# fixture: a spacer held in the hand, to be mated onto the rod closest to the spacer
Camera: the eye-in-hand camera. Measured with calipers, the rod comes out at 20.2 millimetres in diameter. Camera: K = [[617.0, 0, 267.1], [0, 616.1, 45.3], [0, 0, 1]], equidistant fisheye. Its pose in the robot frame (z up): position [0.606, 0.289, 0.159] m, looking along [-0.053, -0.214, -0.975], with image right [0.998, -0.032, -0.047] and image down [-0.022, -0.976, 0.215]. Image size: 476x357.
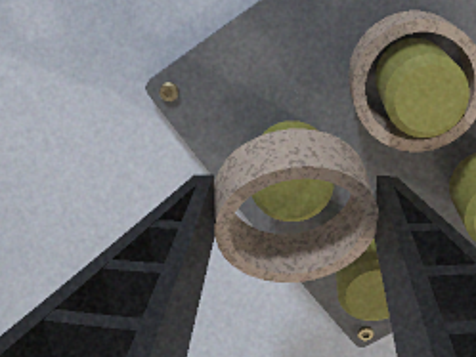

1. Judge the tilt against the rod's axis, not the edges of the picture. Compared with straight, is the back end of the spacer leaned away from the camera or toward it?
Away from the camera

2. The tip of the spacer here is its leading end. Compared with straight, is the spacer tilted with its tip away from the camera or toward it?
It's tilted with its tip toward the camera.

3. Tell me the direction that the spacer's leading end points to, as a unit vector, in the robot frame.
[-0.12, 0.27, -0.96]

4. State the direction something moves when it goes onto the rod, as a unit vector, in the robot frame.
[0.00, 0.00, -1.00]

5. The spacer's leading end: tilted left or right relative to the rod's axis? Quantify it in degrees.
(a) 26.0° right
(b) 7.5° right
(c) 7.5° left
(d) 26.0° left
c

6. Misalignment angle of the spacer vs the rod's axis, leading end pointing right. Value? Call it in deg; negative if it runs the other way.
-7.5

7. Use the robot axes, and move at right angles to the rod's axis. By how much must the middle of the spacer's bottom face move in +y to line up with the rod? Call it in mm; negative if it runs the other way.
-4.5

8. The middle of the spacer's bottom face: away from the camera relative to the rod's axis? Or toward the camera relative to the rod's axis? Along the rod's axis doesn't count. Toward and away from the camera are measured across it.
toward

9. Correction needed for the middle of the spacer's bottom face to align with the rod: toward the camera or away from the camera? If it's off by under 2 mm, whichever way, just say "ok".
away
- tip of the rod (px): (291, 188)
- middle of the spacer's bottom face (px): (290, 190)
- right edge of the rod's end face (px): (325, 189)
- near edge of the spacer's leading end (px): (295, 128)
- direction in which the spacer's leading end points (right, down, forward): [-0.08, -0.47, 0.88]
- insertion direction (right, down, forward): [0.05, -0.22, 0.98]
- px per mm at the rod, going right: 4.2
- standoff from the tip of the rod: 9.9 mm
